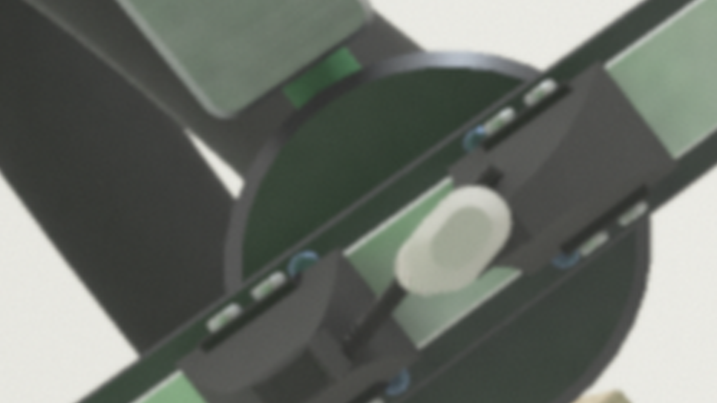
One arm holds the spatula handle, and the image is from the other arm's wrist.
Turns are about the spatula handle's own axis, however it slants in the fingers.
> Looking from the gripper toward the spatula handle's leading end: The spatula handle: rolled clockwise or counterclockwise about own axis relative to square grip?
Clockwise

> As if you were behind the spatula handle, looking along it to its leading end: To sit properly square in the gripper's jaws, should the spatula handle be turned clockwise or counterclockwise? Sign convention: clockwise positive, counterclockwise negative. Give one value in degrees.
-16
